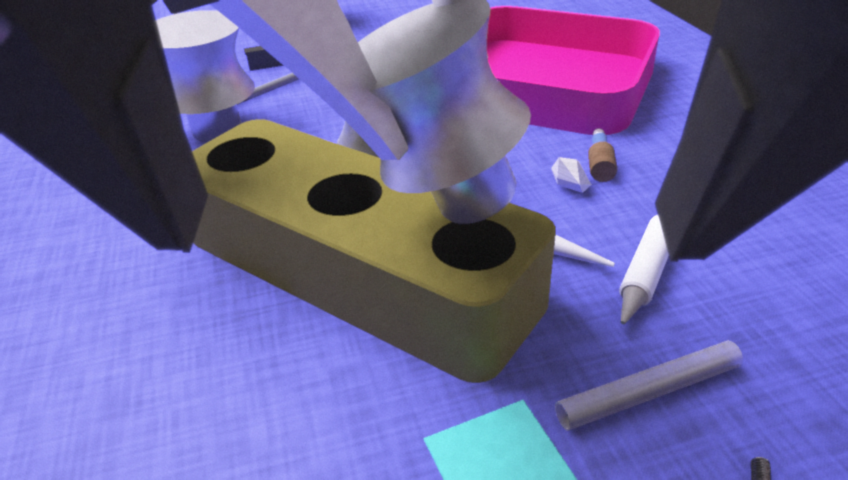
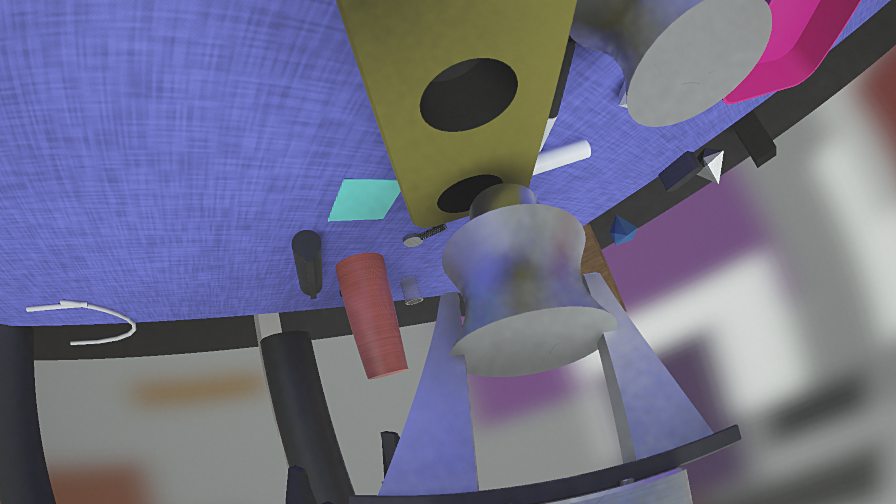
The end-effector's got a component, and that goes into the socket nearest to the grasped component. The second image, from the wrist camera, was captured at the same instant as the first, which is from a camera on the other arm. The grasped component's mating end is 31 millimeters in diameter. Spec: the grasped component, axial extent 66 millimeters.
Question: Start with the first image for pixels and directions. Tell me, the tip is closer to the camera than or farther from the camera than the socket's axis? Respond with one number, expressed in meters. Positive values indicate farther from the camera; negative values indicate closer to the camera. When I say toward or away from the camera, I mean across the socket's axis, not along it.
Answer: +0.0116
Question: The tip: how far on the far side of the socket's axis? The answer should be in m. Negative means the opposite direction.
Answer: +0.0116
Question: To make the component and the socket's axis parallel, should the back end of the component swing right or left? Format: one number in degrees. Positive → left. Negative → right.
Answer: -21
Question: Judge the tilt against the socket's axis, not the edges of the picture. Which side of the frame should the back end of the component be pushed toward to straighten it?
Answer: Right
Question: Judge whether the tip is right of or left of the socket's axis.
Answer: Right
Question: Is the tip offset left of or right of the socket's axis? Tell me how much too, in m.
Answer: 0.0021 m right
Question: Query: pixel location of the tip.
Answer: [479, 197]
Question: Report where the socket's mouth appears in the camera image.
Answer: [473, 243]
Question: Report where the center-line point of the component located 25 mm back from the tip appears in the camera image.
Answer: [454, 144]
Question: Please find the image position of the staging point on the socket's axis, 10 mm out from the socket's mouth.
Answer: [473, 222]
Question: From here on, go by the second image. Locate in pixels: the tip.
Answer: [503, 207]
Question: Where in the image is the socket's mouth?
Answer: [470, 194]
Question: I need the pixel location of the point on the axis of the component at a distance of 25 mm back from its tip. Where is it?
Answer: [514, 252]
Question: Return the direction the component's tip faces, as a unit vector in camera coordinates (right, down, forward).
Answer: [-0.07, -0.79, 0.61]
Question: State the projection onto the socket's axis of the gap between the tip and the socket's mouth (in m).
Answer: 0.0129
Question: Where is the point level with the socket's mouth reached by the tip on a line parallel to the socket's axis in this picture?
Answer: [493, 183]
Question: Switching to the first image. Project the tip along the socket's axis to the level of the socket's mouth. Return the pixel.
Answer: [479, 224]
